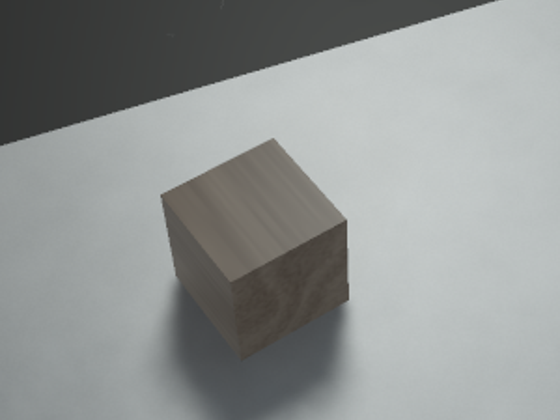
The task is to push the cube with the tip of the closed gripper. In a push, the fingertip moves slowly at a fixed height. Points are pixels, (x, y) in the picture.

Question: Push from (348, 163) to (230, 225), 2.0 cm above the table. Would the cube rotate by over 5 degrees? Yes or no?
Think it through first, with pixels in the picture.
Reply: In the picture, it goes mostly left.
The center of mass is at (257, 248). Projected to the push's height, it's at (256, 243).
The push's line passes above the center of mass.
Pushing left, above the center of mass, turns it counterclockwise.
Answer: Yes
